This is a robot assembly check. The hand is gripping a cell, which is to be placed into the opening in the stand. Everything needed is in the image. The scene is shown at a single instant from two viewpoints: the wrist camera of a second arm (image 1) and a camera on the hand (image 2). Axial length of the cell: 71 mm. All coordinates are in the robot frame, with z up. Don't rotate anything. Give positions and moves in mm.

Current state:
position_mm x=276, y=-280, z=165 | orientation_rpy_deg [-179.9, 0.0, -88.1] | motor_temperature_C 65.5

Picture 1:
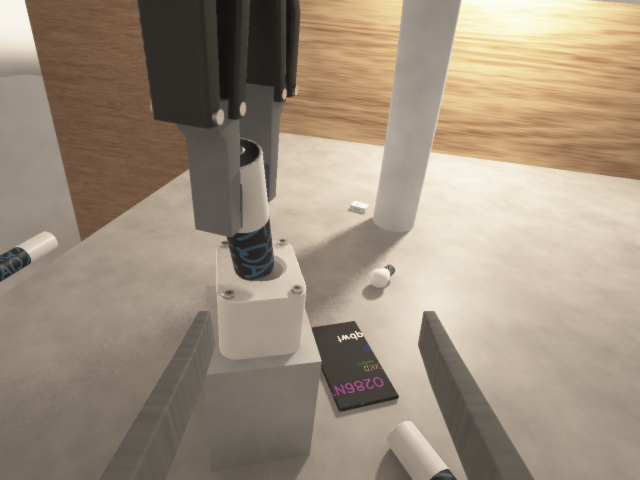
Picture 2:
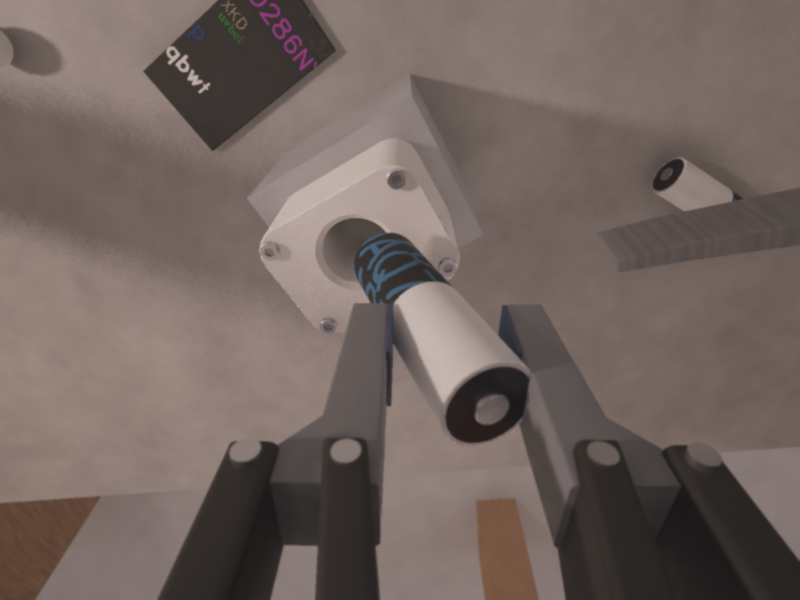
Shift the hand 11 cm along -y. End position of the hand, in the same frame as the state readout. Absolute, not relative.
x=276, y=-390, z=165
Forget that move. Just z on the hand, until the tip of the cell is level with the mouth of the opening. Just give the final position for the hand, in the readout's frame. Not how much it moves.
x=276, y=-280, z=158
